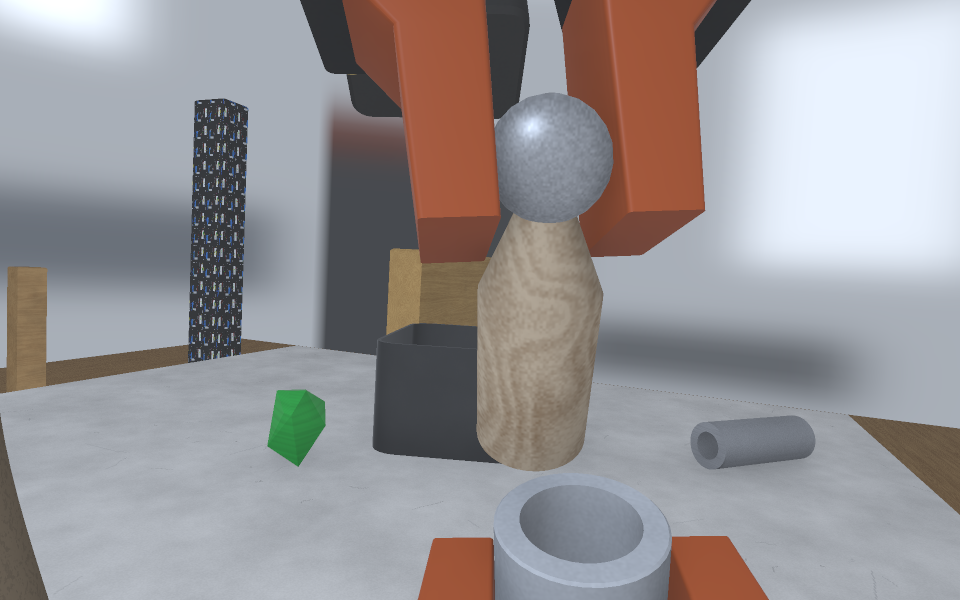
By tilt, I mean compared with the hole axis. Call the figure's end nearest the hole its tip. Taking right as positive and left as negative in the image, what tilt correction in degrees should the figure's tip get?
4°
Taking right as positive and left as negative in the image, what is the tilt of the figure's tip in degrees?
-4°
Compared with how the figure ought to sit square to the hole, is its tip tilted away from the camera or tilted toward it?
Away from the camera
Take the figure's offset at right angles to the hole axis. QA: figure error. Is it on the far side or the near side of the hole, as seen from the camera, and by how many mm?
Far side, 10.5 mm
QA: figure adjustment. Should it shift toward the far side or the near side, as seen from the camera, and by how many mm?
Near side, 10.5 mm
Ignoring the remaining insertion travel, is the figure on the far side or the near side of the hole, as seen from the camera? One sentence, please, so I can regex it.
It is on the far side.
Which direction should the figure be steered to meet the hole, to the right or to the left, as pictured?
It should be steered to the right.
